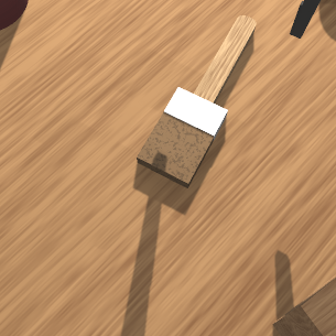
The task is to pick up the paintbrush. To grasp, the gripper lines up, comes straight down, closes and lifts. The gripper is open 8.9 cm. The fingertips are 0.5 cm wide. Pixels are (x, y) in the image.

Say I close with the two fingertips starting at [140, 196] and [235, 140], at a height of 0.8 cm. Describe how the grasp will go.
It slips out as the fingers close.
